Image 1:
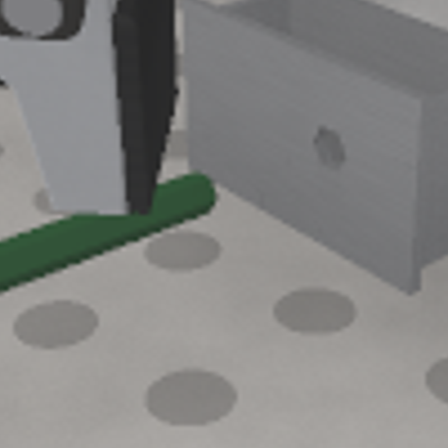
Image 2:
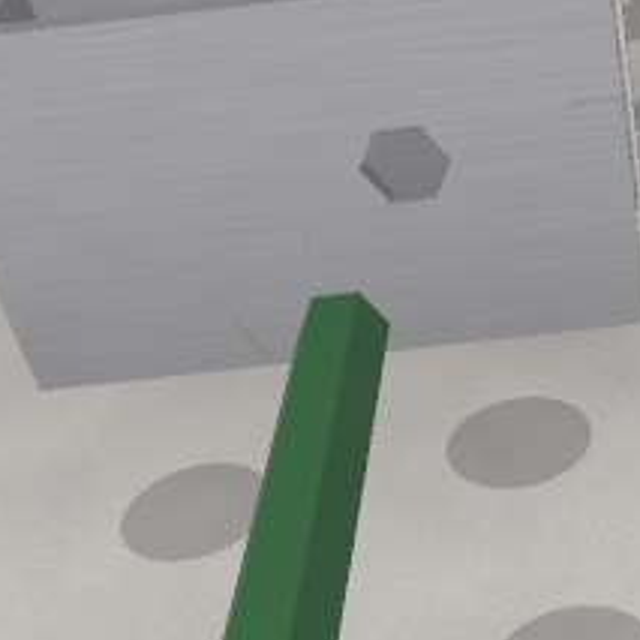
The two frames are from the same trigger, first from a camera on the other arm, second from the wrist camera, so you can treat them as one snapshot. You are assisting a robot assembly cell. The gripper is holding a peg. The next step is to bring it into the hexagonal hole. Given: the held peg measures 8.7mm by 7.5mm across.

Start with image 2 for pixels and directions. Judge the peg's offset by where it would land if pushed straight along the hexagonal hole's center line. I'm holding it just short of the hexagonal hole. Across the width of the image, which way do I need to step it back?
To the right.
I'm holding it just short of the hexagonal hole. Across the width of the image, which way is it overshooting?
To the left.
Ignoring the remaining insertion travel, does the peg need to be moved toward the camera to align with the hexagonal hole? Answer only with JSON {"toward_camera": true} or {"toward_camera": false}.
{"toward_camera": true}
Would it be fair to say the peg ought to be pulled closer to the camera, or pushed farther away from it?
pulled
